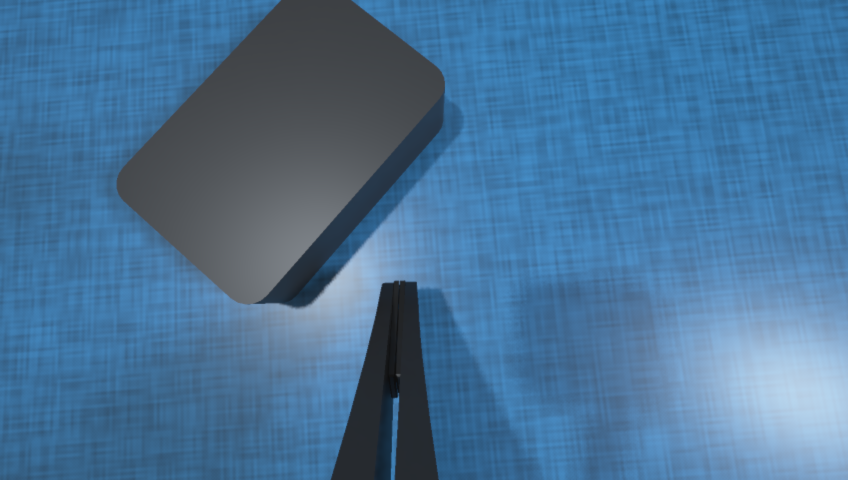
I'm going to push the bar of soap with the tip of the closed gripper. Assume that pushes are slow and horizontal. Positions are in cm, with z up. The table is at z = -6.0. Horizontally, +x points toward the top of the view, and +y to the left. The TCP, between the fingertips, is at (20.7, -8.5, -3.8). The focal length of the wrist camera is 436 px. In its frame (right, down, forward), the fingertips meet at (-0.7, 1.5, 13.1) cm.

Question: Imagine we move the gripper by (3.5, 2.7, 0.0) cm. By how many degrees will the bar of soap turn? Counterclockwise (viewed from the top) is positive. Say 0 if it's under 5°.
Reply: 0

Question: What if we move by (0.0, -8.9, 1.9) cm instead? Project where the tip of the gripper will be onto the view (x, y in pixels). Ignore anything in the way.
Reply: (746, 289)

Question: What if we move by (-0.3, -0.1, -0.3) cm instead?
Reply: (403, 302)
